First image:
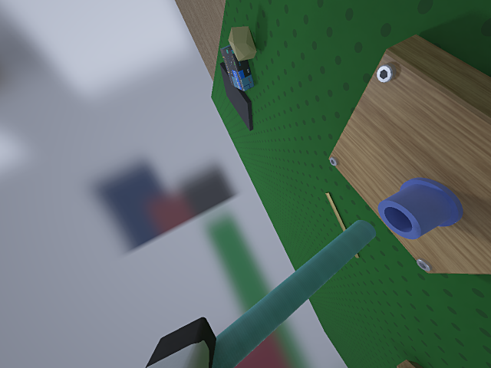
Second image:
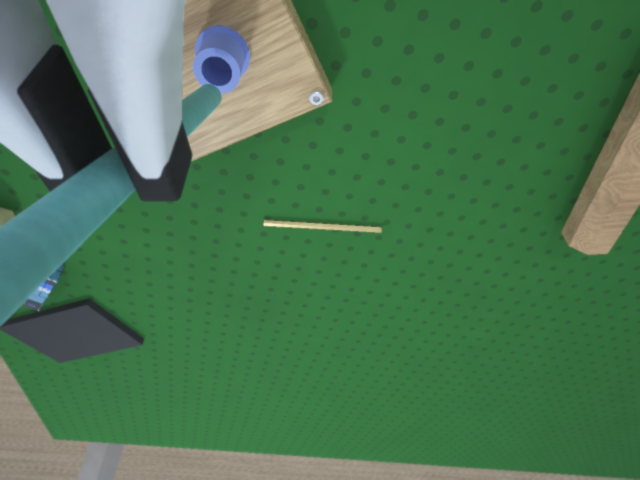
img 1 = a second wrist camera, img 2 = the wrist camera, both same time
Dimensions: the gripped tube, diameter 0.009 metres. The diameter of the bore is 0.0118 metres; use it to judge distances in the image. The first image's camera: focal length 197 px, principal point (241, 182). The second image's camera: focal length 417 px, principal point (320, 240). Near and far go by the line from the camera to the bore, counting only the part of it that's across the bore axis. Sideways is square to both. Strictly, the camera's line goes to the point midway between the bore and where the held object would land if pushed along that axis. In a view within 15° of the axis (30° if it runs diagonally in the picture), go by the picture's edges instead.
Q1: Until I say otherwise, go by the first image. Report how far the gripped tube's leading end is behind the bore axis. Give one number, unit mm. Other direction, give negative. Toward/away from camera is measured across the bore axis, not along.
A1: 2.7
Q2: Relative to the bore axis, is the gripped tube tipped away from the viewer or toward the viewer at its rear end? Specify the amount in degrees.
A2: 16° toward
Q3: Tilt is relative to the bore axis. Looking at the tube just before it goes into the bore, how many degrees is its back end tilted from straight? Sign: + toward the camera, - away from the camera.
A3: +16°
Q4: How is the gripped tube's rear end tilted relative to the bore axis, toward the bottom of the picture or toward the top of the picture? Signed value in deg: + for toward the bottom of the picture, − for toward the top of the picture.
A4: 8
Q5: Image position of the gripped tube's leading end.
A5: (364, 229)
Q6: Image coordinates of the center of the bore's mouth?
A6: (397, 219)
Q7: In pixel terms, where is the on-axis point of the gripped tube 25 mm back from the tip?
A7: (326, 262)
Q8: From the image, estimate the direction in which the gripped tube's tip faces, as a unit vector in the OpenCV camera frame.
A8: [0.82, -0.42, 0.38]
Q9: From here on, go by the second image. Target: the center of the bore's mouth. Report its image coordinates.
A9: (216, 71)
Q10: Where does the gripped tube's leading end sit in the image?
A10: (209, 96)
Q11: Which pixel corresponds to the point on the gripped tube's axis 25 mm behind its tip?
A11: (191, 111)
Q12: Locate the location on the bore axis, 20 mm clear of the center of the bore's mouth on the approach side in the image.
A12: (207, 97)
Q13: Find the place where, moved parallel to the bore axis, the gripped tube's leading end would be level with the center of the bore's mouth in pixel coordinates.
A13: (215, 81)
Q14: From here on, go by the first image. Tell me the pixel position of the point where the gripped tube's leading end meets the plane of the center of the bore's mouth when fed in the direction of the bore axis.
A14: (388, 215)
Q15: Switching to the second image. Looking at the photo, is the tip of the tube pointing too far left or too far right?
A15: It's pointing too far right.
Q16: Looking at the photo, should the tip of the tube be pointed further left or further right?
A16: It should be pointed further left.
